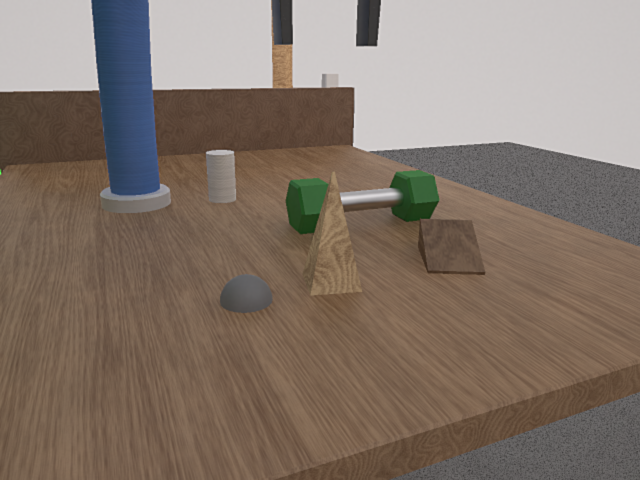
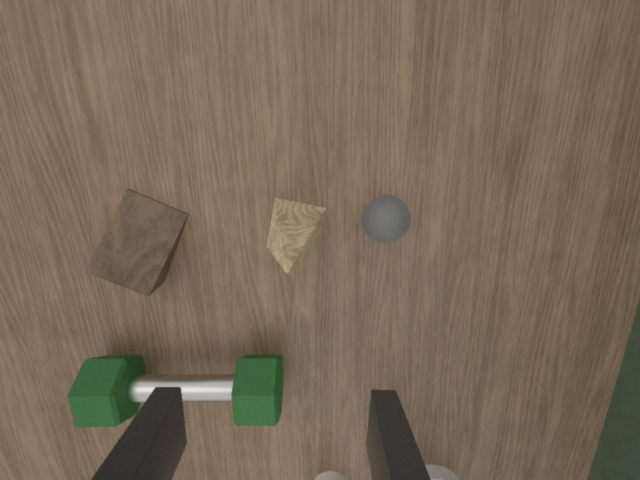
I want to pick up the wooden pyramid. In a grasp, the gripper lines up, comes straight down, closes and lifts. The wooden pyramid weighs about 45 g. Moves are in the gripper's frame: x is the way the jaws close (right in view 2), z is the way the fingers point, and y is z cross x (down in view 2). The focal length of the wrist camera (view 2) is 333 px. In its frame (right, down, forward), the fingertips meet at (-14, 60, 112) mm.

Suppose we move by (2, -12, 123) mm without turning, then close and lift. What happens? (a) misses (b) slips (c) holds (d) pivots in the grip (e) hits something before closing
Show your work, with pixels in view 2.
Open fingertips: (253, 256) and (344, 258)
Their height above the table: 78 mm
Way in: clear.
The fingers overlap it by 24 mm from their tips.
Width at the pads: 14 mm
Once gripped, the pads press on it about 10° from head-on.
Weight: about 45 g
Center of mass: (294, 236), 0 mm horizontally from the middle of where it's gripped
The pads can hold that.
Answer: c

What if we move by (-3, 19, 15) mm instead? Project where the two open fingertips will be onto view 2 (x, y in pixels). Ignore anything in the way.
(196, 424) and (352, 426)

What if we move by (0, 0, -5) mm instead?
(178, 429) and (370, 431)

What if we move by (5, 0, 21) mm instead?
(216, 373) and (372, 375)

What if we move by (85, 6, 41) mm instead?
(402, 358) and (532, 360)
